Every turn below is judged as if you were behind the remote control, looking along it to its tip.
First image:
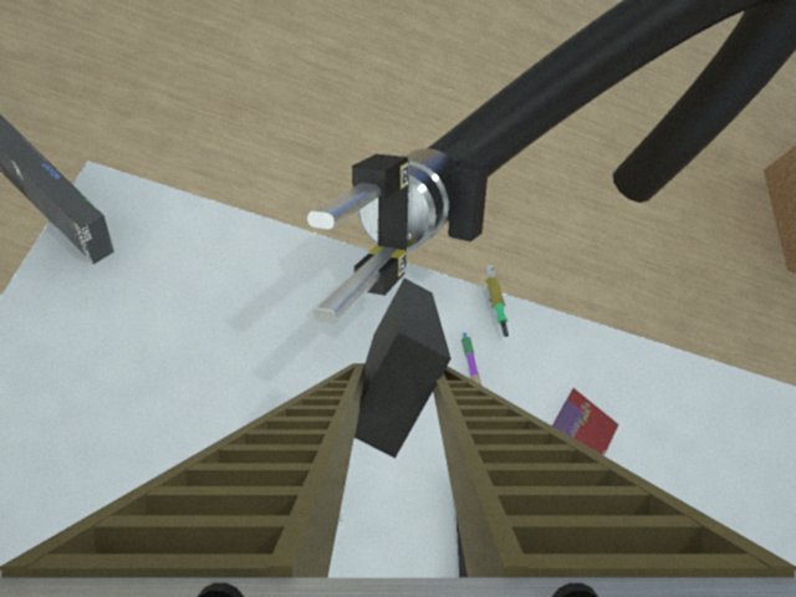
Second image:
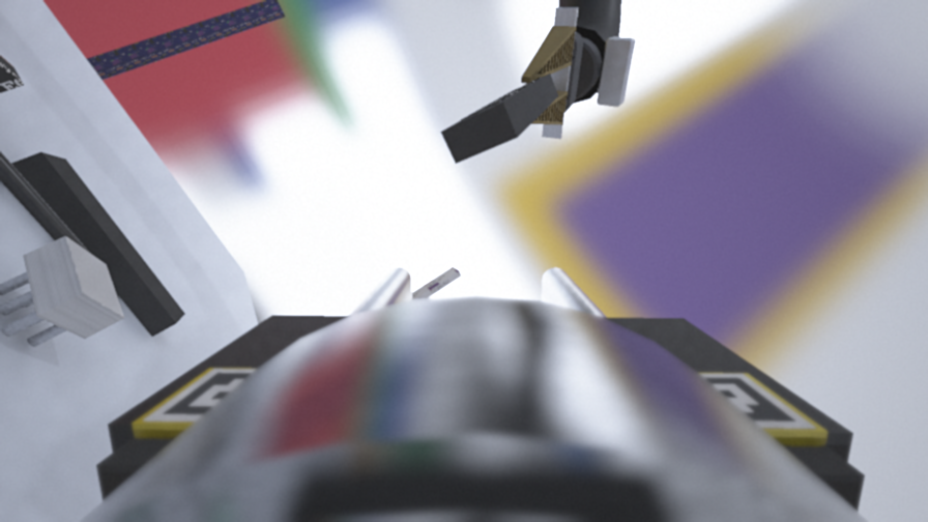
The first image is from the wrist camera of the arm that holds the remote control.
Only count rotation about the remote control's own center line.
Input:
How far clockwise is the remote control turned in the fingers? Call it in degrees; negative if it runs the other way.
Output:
28

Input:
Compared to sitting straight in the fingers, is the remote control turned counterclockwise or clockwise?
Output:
Clockwise
